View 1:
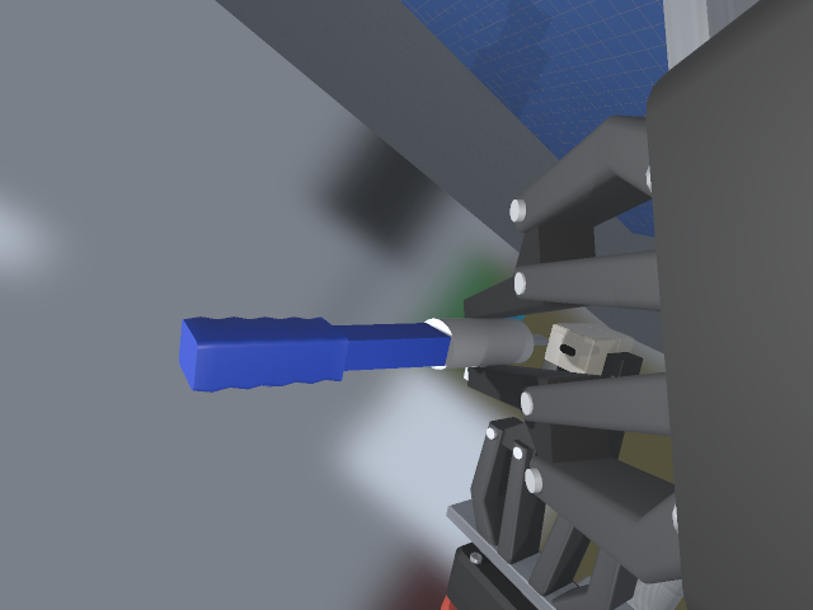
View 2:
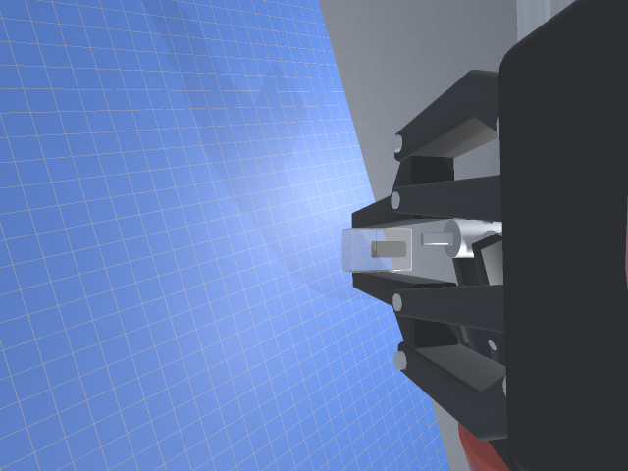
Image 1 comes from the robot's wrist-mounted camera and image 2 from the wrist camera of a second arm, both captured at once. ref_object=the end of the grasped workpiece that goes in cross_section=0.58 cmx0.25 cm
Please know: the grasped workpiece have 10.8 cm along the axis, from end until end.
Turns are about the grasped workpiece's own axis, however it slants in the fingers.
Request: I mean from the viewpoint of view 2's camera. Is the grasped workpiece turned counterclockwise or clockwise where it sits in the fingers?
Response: Counterclockwise
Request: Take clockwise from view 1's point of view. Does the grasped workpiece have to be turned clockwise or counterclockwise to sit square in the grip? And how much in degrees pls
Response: Counterclockwise, 23°
